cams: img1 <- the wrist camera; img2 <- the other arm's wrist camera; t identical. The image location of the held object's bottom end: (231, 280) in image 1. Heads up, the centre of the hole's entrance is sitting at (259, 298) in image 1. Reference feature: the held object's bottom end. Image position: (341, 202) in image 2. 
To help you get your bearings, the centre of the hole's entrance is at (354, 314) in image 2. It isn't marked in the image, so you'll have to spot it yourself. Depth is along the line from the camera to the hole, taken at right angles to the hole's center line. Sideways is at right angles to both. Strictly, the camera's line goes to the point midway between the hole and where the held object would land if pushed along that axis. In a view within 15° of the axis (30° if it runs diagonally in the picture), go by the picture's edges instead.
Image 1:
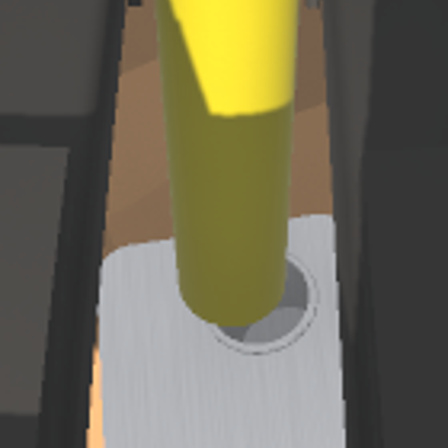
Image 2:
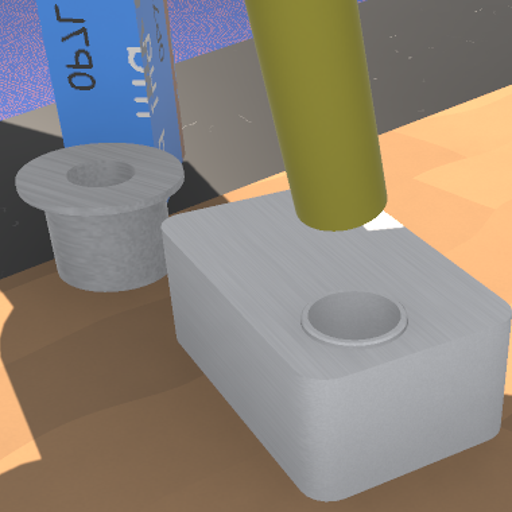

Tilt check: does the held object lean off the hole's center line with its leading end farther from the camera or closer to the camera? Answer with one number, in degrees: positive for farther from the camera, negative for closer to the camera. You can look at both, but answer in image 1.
0
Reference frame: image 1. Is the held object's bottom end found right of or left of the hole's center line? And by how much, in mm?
Left, 2.6 mm
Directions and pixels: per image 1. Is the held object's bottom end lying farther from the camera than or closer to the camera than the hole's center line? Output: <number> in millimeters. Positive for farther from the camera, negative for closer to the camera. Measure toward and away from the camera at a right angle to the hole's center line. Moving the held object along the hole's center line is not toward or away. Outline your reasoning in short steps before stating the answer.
Image 1: leading end at (231, 280), hole at (259, 298)
Image 2: leading end at (341, 202), hole at (354, 314)
Let g be the gap along the axis, d the offset away from image 1's camera, and s the offset to the right in image 1
s ≈ -2.6 mm
In image 1 it looks 4.6 mm out along the axis: 0.43 g + 0.9 d + 0.01 s = 4.6
In image 2 it looks 20.9 mm out along the axis: 0.85 g - 0.33 d - 0.4 s = 20.9
Solving: g = 21.4 mm, d = -5.1 mm
Answer: -5.1
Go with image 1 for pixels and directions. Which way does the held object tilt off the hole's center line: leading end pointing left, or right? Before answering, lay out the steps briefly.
Leading end at (231, 280)
50 mm back along its center line: (228, 88)
If it were straight, that would be at (146, 125)
The difference has a component of 90.4 px right
At about 7.74 px/mm, that's 90.4 / 7.74 = 11.7 mm
Its upper end leans asin(11.7 / 50) = 14° that way, so its leading end points left
Answer: Left
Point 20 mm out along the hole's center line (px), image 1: (234, 252)
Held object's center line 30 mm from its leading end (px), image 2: (311, 51)
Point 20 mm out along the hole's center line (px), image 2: (353, 221)
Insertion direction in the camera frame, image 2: [-0.06, 0.80, 0.60]
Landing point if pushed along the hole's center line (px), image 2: (343, 300)
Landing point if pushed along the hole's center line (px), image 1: (258, 327)
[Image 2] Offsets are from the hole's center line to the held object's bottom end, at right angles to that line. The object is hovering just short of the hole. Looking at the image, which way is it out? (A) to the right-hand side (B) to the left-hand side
B
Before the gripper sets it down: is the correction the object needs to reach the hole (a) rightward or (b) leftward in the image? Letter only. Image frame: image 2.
a
